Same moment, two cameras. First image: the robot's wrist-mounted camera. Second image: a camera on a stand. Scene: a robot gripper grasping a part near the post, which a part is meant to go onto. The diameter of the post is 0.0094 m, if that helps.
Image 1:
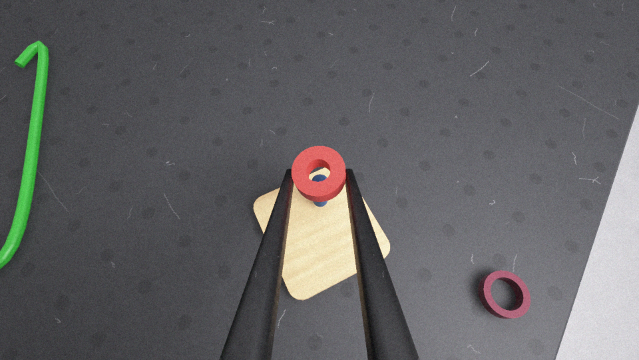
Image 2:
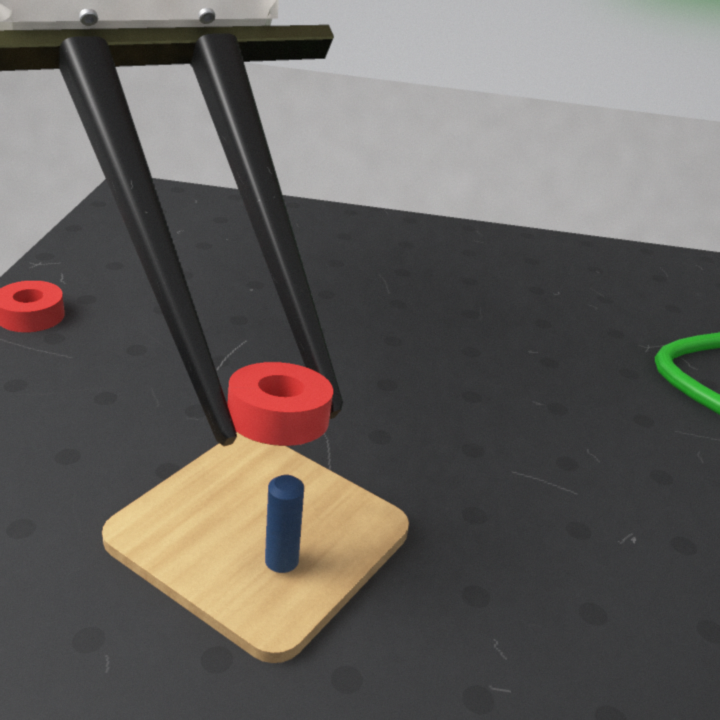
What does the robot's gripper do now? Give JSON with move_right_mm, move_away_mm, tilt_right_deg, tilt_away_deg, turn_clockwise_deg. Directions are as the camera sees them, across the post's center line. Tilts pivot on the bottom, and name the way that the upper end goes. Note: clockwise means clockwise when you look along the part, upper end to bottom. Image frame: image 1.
{"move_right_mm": -0.3, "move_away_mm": 6.2, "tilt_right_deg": 6, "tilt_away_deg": 5, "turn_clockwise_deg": 0}

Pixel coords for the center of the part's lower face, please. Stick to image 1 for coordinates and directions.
(320, 177)

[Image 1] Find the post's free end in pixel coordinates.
(319, 180)

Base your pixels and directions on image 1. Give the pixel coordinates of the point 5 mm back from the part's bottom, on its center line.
(319, 173)

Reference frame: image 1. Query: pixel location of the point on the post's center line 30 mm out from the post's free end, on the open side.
(319, 152)

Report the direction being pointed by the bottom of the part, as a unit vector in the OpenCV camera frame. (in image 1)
[0.11, 0.35, 0.93]

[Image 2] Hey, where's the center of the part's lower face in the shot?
(278, 419)

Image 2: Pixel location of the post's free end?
(286, 482)

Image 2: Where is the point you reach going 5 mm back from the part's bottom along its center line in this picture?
(279, 401)

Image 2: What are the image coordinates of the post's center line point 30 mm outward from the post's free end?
(292, 386)

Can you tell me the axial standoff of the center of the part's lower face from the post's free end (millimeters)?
16.1 mm

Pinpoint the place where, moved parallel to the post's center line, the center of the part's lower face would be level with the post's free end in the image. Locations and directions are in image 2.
(275, 468)

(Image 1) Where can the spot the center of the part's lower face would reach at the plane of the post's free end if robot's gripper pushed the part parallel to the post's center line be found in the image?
(320, 190)

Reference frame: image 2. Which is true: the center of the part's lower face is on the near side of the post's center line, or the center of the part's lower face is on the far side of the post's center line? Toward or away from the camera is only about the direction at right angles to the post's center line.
Far side

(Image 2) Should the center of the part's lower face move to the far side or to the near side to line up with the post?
Near side

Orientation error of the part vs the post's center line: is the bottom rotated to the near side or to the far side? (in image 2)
Near side

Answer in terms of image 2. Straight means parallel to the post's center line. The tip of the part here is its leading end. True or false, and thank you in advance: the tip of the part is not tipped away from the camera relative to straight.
True
